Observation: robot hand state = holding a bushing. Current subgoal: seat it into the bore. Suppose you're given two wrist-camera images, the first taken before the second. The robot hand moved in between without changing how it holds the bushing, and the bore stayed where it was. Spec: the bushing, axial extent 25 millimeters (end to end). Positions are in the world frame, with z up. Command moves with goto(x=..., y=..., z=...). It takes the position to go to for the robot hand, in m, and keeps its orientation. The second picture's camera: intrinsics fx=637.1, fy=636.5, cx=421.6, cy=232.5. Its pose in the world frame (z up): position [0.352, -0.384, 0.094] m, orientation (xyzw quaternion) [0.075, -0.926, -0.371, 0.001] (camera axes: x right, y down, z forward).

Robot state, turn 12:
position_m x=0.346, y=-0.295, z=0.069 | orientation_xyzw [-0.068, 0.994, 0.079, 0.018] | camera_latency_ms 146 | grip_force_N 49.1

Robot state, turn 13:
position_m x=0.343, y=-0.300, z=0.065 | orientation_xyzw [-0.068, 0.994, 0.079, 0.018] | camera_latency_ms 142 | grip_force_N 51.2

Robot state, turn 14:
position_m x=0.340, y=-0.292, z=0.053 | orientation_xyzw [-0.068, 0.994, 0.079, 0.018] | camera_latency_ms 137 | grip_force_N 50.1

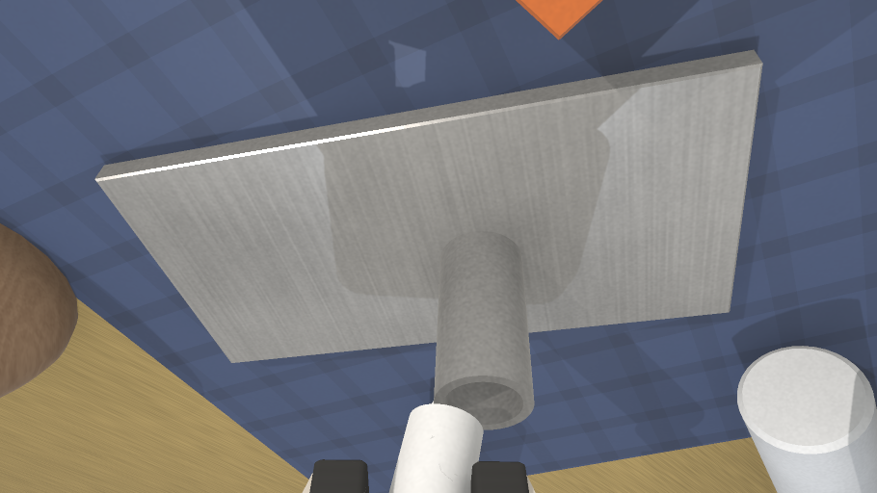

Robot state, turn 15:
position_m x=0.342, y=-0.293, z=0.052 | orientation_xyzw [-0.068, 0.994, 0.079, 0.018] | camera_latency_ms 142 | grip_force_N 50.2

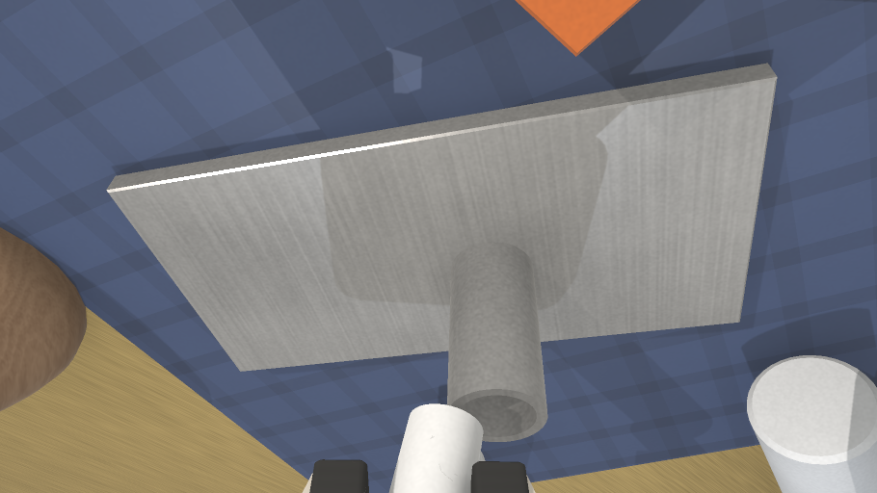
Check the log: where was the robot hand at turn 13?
x=0.343, y=-0.300, z=0.065
